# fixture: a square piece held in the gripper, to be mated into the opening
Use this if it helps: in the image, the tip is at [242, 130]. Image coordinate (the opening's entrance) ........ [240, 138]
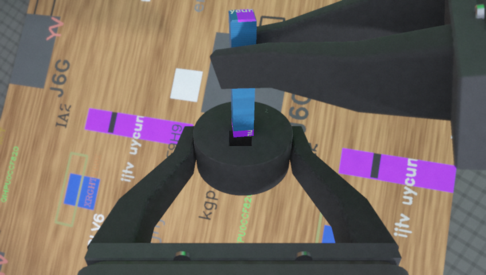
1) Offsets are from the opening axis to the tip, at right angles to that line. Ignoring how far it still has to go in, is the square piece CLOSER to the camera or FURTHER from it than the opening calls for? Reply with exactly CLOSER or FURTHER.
FURTHER

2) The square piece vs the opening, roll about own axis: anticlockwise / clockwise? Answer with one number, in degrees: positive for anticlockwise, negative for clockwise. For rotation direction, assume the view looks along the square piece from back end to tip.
6

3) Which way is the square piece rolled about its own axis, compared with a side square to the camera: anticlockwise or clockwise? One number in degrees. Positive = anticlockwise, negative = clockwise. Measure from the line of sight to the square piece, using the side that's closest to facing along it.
6

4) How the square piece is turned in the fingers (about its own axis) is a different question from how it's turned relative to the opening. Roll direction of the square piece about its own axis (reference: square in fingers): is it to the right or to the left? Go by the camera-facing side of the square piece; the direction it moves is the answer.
right

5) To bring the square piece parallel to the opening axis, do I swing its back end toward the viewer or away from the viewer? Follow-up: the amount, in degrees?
away, 2°

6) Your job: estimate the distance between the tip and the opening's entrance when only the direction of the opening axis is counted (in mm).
0 mm

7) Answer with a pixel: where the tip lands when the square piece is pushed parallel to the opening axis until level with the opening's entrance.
[242, 131]
